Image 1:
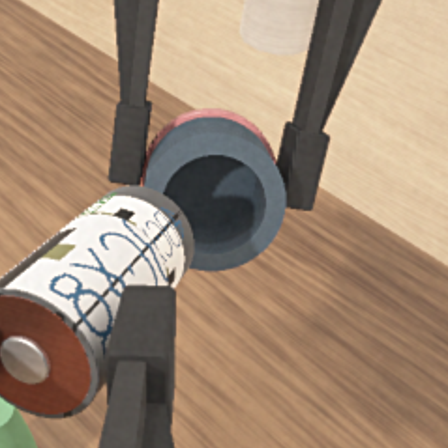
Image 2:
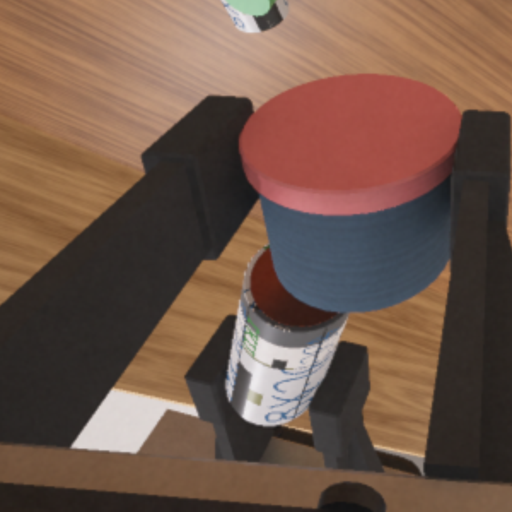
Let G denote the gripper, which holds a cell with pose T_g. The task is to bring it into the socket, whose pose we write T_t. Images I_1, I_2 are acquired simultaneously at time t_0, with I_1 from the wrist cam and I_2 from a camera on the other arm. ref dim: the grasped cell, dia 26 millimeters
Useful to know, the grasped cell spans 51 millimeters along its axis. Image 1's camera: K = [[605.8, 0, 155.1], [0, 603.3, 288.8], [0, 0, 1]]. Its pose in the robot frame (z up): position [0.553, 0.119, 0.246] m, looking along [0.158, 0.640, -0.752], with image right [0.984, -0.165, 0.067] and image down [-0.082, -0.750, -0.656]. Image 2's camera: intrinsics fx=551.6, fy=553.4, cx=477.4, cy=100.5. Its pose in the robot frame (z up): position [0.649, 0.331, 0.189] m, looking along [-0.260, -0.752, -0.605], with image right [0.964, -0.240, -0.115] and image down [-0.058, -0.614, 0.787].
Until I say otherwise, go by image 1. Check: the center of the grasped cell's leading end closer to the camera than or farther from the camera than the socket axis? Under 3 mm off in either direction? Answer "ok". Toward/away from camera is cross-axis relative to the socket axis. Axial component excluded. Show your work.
Image 1: tip at (141, 238), socket at (213, 206)
Image 2: tip at (303, 278), socket at (366, 239)
Let g be the gap along the axis, d the offset away from image 1's camera, and s the offset to the right in image 1
s ≈ -17.6 mm
In image 1 it looks 4.3 mm out along the axis: 0.32 g + 0.93 d + 0.17 s = 4.3
In image 2 it looks 6.7 mm out along the axis: 0.73 g - 0.61 d + 0.31 s = 6.7
Solving: g = 18.0 mm, d = 1.6 mm
So: ok
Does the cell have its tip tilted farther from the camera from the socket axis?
No
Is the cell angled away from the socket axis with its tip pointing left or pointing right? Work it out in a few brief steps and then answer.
Tip at (141, 238)
50 mm back along its center line: (27, 358)
If it were straight, that would be at (124, 352)
The difference has a component of 101.7 px left
At about 6.13 px/mm, that's 101.7 / 6.13 = 16.6 mm
Its tail end leans asin(16.6 / 50) = 19° that way, so its tip points right
So: Right
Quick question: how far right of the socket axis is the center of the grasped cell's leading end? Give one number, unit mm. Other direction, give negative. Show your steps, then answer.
Tip at (141, 238), socket at (213, 206)
Gap along the axis ≈ 18.0 mm
Pushed straight in, it lands at (145, 213)
Its miss has a component of 68.4 px left
Scale that way ≈ 3.88 px/mm
Offset = 68.4 / 3.88 = 17.6 mm
So: -17.6
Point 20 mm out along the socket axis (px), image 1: (218, 234)
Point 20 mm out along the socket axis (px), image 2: (372, 305)
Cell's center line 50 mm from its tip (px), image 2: (275, 376)
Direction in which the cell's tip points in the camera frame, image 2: [0.34, -0.74, -0.57]
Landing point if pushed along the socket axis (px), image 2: (293, 220)
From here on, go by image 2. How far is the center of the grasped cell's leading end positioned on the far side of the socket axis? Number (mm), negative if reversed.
10.5
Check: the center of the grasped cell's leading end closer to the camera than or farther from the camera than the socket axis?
Farther
